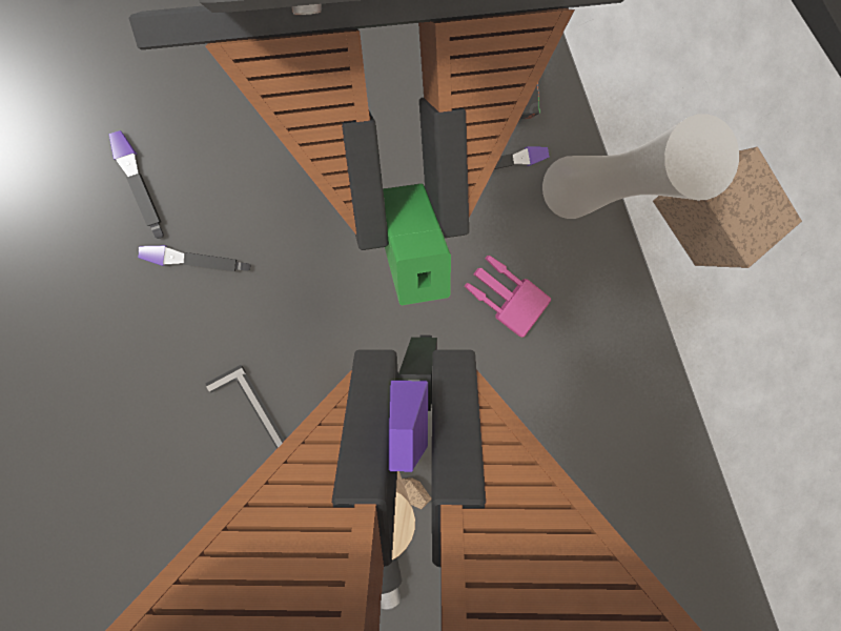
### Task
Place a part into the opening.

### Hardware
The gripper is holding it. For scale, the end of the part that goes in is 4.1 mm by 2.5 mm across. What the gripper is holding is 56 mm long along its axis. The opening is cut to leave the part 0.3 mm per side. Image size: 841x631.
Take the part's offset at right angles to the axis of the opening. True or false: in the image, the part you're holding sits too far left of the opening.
True

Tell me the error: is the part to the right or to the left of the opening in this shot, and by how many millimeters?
To the left, 3.7 millimeters

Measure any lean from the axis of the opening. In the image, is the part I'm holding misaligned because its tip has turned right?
Yes

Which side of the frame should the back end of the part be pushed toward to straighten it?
Right

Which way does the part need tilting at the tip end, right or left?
Left

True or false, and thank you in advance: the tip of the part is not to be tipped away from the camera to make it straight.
True

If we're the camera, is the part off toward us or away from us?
away from us

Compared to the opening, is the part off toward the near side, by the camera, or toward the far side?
Toward the far side, 6.8 mm.
